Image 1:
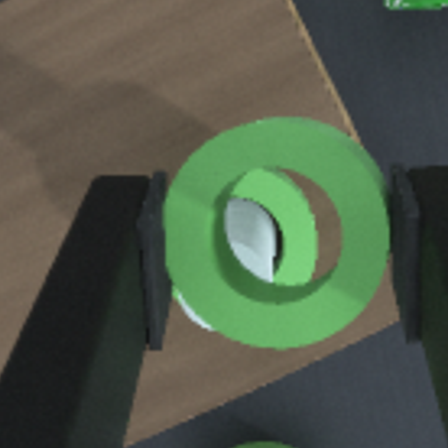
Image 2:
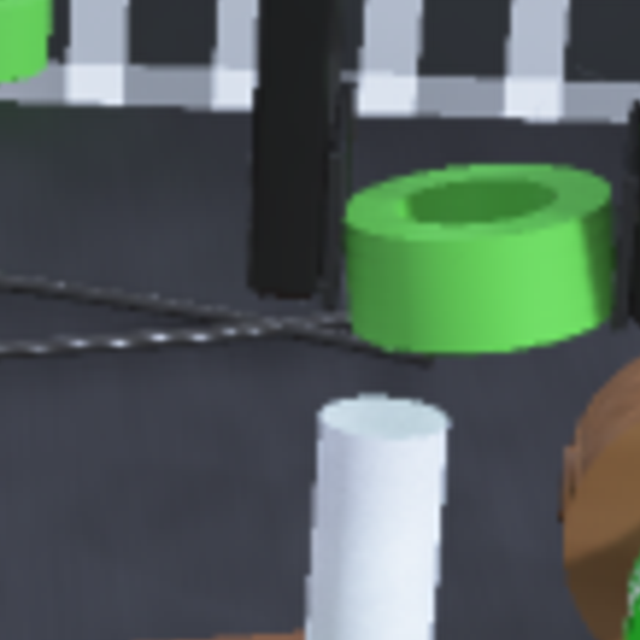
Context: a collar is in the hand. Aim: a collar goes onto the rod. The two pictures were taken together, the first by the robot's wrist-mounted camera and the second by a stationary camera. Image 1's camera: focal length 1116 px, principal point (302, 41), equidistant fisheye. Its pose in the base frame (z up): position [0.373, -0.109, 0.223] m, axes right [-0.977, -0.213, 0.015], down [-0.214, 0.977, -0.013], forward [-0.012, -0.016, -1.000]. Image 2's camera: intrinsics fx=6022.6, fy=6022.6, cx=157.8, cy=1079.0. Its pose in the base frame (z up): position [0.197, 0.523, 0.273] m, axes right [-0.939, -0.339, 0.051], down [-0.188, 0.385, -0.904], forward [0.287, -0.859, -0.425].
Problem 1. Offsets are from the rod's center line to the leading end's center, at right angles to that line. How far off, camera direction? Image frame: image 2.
10 mm too far from the camera.
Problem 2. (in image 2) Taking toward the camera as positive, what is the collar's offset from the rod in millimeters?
-10 mm
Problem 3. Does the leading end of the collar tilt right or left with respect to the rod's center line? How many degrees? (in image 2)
right, 8 degrees
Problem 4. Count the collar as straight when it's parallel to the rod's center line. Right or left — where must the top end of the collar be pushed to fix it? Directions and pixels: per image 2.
It must be pushed to the right.
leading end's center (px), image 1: (288, 222)
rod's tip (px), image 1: (224, 286)
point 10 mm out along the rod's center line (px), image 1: (220, 301)
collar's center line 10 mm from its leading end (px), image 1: (276, 233)
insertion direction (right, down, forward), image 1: [-0.01, 0.01, 1.00]
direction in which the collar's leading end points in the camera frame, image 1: [0.13, 0.02, 0.99]
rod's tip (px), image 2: (384, 417)
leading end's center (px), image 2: (484, 314)
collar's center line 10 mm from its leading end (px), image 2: (477, 225)
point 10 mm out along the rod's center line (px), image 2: (390, 329)
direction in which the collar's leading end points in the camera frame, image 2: [0.10, 0.91, 0.40]
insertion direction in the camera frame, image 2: [-0.05, 0.90, 0.42]
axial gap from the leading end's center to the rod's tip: 9 mm
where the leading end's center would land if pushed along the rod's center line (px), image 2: (478, 394)
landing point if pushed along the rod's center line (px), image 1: (288, 213)
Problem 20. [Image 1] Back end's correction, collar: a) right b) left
a
